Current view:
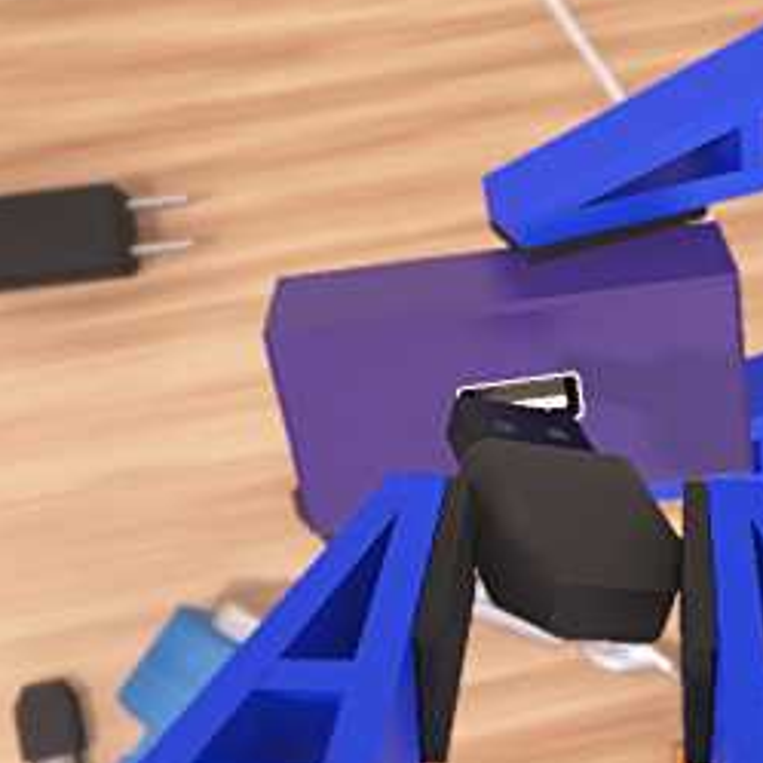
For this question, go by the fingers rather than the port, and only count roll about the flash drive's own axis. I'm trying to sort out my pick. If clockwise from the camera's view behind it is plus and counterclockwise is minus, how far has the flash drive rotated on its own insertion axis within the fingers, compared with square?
17°
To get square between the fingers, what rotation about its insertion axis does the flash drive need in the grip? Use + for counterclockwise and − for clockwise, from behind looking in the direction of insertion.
17°
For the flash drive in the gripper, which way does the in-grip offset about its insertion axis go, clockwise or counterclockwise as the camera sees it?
clockwise
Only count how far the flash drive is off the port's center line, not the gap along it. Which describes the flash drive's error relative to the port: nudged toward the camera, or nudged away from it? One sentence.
It's nudged toward the camera.
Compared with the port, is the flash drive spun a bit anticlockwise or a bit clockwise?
clockwise
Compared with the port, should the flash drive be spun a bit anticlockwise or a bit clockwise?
anticlockwise
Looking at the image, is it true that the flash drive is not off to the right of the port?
Yes
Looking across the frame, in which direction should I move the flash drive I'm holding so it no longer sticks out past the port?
To the right.
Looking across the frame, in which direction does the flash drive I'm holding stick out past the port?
To the left.
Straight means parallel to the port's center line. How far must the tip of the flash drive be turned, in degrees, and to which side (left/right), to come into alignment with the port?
12 degrees, right
